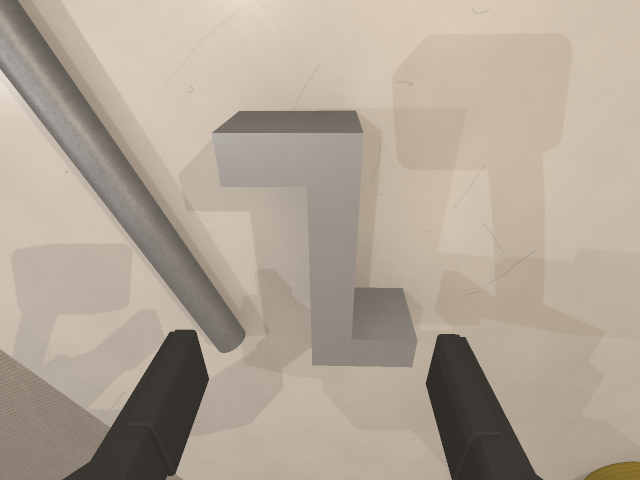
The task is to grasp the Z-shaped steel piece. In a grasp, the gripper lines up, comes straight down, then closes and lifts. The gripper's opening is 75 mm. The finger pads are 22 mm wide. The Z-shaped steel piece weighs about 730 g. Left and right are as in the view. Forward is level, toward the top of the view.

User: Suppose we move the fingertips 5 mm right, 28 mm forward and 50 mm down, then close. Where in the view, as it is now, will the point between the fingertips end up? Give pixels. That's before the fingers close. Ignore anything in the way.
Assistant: (333, 214)

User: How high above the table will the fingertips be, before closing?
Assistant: 11 mm

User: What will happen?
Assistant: It's held firmly, and lifts cleanly.

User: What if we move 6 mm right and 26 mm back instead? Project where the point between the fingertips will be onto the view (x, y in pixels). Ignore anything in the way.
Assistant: (333, 405)

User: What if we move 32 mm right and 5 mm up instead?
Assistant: (418, 373)

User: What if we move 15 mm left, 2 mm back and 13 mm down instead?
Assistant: (276, 331)
